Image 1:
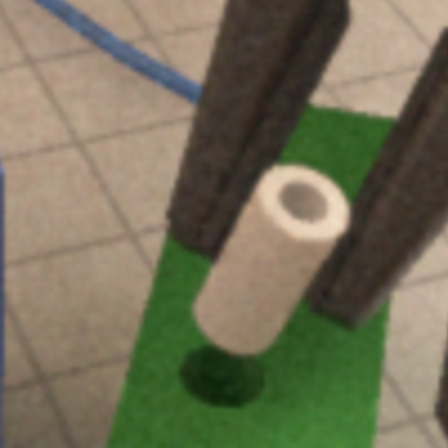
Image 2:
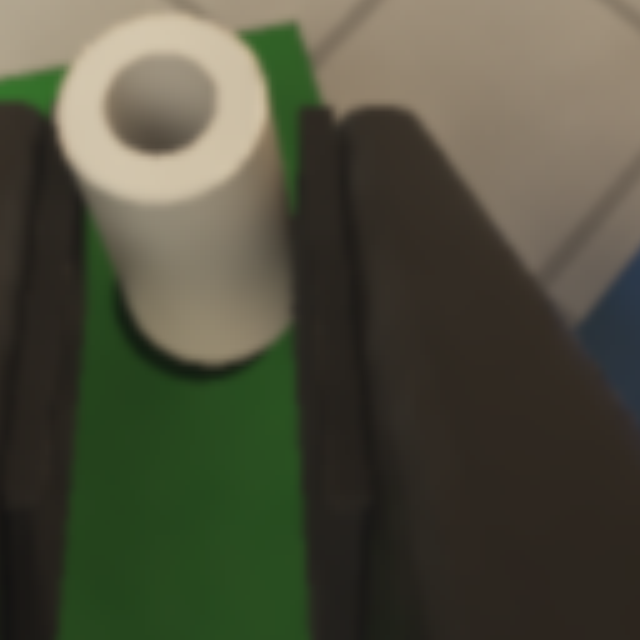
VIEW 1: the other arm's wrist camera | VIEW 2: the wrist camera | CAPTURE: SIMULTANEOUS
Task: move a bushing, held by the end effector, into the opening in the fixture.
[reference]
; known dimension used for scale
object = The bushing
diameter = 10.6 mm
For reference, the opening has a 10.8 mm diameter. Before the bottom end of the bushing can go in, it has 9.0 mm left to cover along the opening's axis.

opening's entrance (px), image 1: (222, 375)
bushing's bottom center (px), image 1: (236, 317)
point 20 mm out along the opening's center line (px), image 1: (240, 263)
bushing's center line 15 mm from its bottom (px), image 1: (278, 245)
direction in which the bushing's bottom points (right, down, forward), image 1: [-0.20, 0.60, 0.78]
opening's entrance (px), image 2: (197, 298)
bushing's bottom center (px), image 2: (215, 276)
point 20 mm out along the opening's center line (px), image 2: (240, 176)
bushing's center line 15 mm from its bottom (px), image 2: (182, 171)
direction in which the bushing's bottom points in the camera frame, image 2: [0.12, 0.47, 0.87]
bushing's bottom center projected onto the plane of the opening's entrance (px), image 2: (197, 326)
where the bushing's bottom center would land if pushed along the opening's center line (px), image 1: (228, 365)
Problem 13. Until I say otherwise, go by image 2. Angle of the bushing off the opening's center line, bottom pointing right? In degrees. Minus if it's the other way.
14
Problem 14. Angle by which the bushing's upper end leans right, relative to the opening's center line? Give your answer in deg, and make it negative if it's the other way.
-14
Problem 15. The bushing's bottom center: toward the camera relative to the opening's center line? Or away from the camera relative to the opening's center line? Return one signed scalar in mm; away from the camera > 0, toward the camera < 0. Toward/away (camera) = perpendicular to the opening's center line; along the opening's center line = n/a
-2
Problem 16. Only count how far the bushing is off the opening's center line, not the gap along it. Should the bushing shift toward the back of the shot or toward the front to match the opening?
Toward the back
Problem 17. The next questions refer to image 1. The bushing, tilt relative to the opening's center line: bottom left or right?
left
